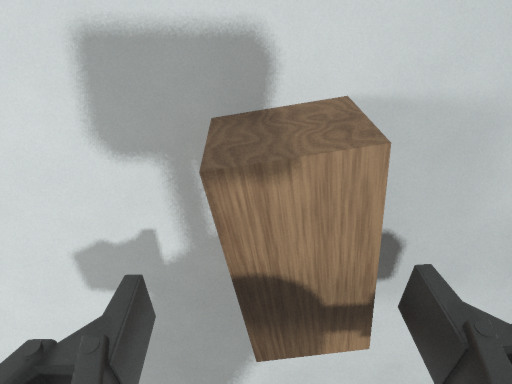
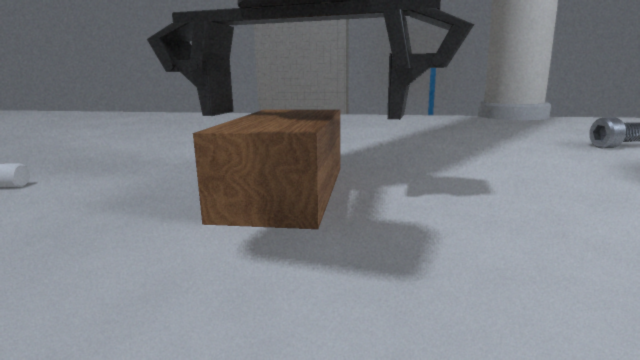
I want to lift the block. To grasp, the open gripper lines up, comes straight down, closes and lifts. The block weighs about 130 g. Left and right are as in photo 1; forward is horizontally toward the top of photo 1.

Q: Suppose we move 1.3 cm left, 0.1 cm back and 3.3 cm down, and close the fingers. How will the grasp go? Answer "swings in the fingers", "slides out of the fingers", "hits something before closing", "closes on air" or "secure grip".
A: hits something before closing
